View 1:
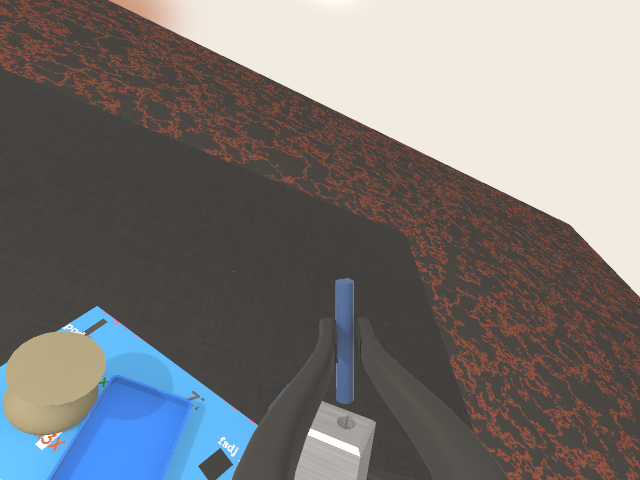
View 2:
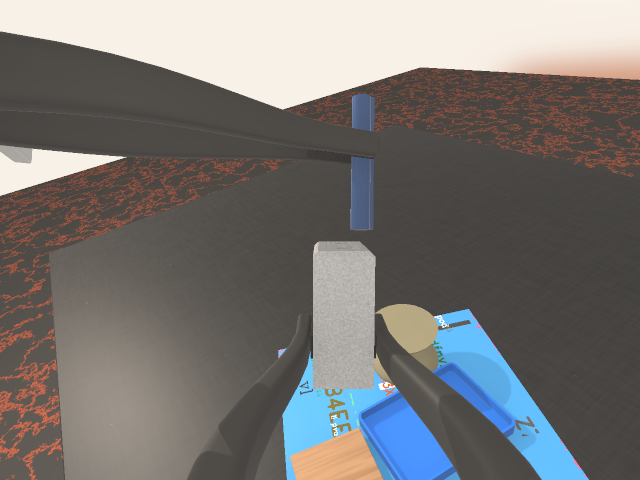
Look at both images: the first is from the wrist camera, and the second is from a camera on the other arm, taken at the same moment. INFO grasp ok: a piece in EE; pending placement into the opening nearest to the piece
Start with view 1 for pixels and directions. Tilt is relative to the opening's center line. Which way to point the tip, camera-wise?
Away from the camera.

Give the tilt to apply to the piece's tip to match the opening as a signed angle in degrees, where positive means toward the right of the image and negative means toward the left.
-7.9°

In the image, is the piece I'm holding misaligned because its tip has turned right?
Yes

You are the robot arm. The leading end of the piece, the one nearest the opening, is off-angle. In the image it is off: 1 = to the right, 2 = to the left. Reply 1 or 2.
1

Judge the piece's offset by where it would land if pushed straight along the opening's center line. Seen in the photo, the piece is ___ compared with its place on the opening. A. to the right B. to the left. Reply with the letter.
B

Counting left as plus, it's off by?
1.9 mm

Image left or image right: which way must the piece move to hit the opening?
Image right

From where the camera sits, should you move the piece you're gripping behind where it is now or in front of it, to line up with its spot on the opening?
In front

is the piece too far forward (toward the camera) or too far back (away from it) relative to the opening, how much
too far back, 5.7 mm
